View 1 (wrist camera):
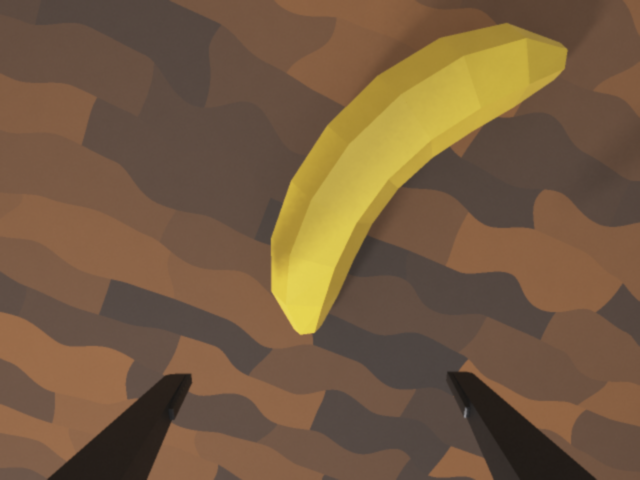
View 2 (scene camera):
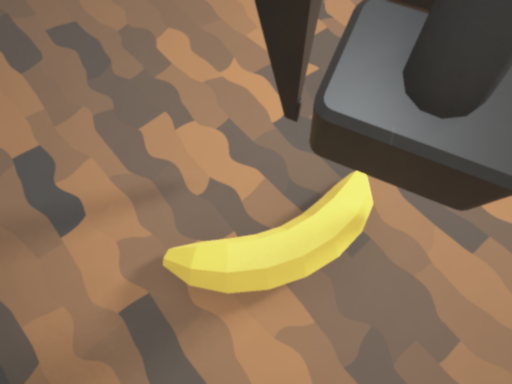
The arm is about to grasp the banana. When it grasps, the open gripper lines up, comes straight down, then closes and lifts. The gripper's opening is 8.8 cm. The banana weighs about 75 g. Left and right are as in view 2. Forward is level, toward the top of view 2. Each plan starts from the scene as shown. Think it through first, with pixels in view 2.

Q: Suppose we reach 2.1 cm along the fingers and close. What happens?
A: Open fingertips: [294, 139] and [423, 188]
Their height above the table: 1.6 cm
Way in: clear.
Between the pads: nothing. They close 0.5 cm short of it.
Answer: The fingers miss it, and close on air.

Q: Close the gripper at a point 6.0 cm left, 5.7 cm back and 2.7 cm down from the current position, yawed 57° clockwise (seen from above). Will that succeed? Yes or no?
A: Open fingertips: [255, 185] and [279, 327]
Their height above the table: 1.0 cm
Way in: clear.
The fingers overlap it by 1.9 cm from their tips.
Width at the pads: 3.2 cm
Once gripped, the pads press on it about 5° from head-on.
Weight: about 75 g
Center of mass: [286, 241], 1.7 cm horizontally from the middle of where it's gripped
The pads can hold that.
Answer: Yes
